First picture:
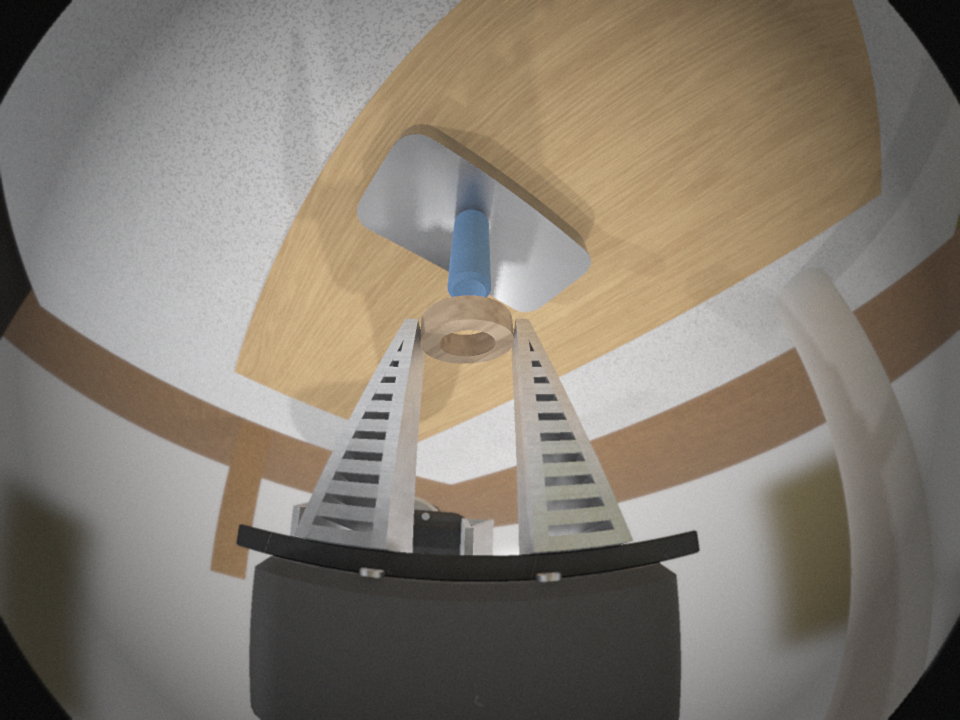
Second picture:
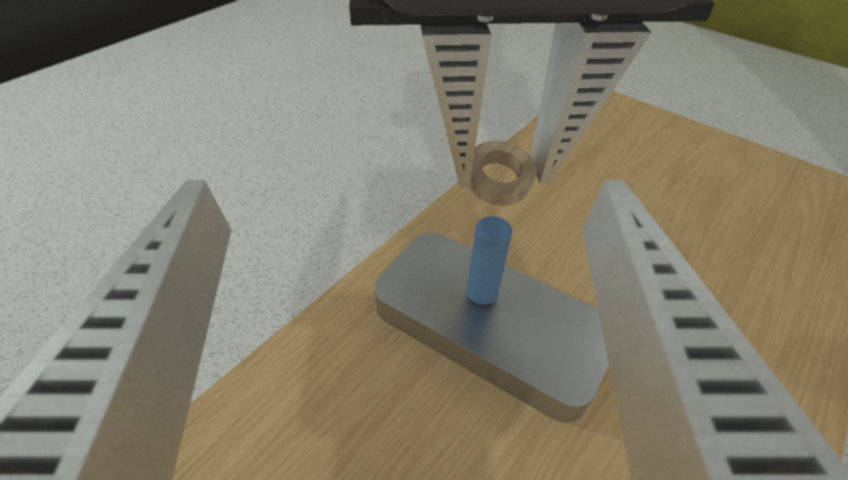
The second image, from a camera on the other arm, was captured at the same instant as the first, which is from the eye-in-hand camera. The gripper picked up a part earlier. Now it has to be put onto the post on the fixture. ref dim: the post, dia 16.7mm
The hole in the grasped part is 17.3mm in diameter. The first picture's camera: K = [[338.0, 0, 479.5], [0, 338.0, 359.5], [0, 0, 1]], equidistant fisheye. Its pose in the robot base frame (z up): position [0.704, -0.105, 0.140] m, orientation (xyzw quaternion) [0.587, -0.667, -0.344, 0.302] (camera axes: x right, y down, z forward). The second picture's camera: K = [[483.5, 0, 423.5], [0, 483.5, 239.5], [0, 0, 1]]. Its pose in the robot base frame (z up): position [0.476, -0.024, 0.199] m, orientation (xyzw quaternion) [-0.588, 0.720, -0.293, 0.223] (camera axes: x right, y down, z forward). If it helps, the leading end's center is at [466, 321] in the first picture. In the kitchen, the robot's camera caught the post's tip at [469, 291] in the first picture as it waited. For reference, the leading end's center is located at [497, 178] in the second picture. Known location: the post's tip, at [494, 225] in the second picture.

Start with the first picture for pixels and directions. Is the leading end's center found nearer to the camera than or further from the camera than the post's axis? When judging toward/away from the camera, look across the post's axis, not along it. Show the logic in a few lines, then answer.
The first picture: leading end at [466, 321], post at [469, 291]
The second picture: leading end at [497, 178], post at [494, 225]
Let g be the gap along the axis, d the offset away from the first picture's camera, and s the offset to the right in the first picture
s ≈ -0.5 mm
In the first picture it looks 9.4 mm out along the axis: 0.68 g + 0.73 d = 9.4
In the second picture it looks 19.9 mm out along the axis: 0.72 g - 0.68 d + 0.18 s = 19.9
Solving: g = 21.2 mm, d = -6.9 mm
So: Nearer

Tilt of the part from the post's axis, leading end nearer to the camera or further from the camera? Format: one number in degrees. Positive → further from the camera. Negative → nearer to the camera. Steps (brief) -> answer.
Leading end at [466, 321]
10 mm back along its center line: [467, 349]
If it were straight, that would be at [465, 346]
The difference has a component of 3.7 px further from the camera
At about 2.02 px/mm, that's 3.7 / 2.02 = 1.8 mm
Its rear end leans asin(1.8 / 10) = 10° that way, so its leading end points nearer to the camera
So: -10
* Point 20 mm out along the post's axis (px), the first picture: [467, 332]
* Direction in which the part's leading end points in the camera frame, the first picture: [-0.05, -0.91, 0.42]
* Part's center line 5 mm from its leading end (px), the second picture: [500, 171]
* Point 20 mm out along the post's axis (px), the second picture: [500, 192]
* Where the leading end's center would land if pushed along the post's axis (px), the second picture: [491, 215]
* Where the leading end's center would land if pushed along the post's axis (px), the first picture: [468, 277]
